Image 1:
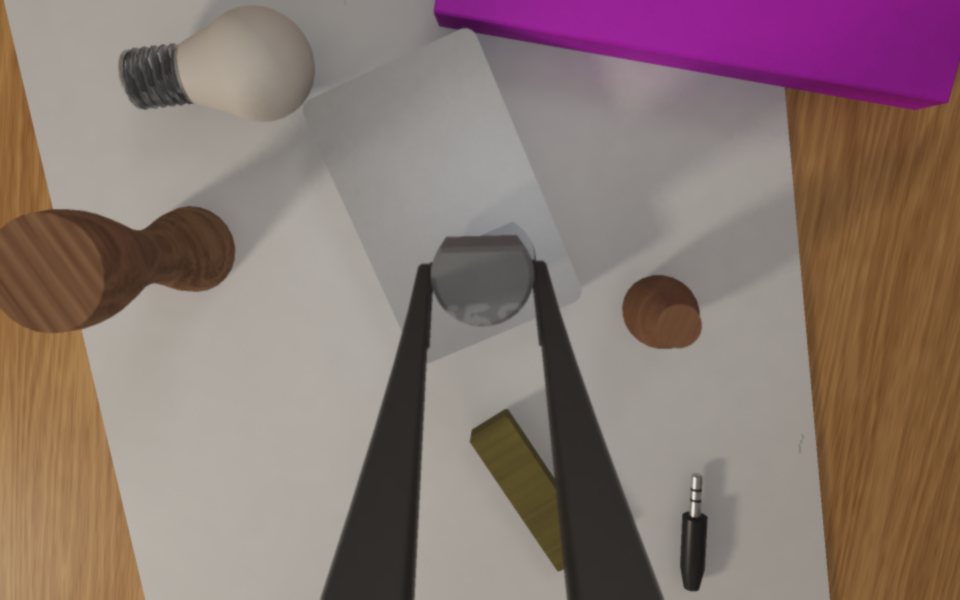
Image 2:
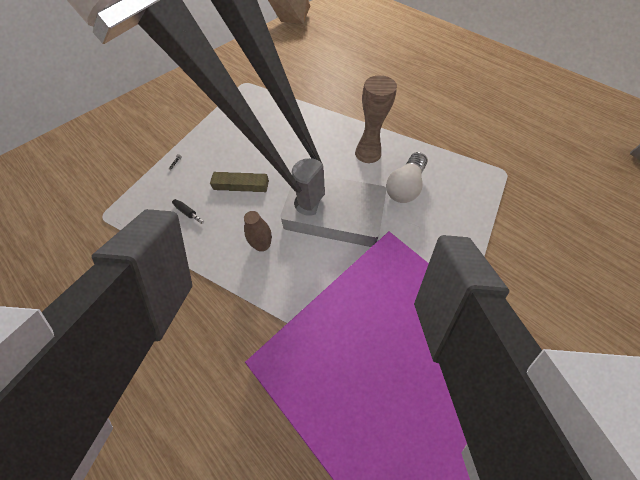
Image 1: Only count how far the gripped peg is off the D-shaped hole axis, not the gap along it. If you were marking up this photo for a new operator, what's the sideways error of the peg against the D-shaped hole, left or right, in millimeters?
Left, 2.2 mm
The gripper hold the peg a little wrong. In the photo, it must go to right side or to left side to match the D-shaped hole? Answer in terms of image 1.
Right side
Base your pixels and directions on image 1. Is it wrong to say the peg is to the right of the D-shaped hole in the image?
Yes
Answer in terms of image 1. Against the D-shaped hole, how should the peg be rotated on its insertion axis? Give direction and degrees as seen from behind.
Anticlockwise 22°
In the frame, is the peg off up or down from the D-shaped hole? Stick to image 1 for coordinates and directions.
up
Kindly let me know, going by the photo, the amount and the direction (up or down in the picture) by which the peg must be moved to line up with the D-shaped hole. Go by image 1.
Down, 0.8 mm
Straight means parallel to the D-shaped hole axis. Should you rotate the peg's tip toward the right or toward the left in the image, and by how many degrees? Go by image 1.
Toward the right, 2°
